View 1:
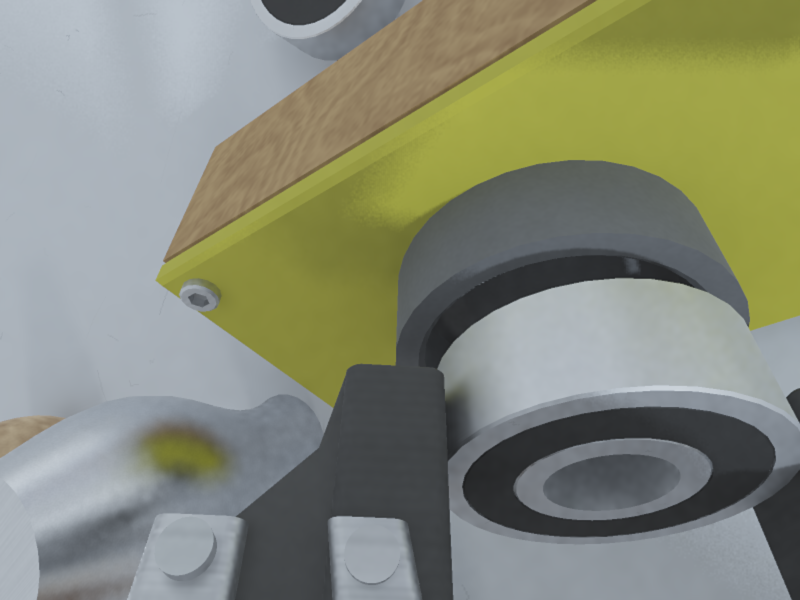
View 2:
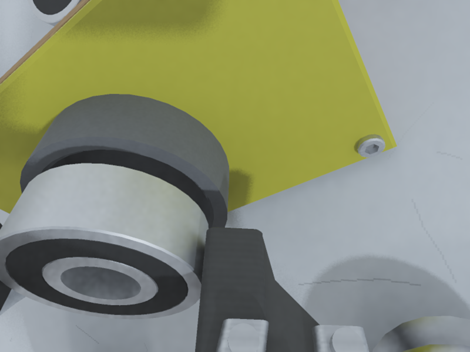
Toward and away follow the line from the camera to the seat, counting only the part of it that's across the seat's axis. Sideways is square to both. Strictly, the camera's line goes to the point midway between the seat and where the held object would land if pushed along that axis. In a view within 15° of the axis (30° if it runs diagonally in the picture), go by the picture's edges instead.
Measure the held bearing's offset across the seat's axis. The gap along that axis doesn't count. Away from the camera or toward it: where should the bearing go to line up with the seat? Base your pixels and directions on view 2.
Away from it
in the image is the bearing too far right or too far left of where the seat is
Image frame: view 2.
too far left
